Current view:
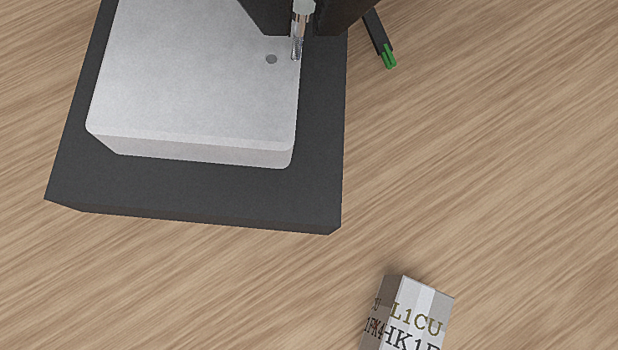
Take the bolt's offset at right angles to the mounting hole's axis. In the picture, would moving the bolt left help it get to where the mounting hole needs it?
Yes

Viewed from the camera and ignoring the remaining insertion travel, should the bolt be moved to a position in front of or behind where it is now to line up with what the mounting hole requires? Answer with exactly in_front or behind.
behind

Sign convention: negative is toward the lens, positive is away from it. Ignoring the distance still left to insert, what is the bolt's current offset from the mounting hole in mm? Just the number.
-1.3

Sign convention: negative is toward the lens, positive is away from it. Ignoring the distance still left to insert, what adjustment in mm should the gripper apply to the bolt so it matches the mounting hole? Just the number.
1.3

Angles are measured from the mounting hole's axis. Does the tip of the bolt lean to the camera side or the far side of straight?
It leans to the camera side, by 8°.
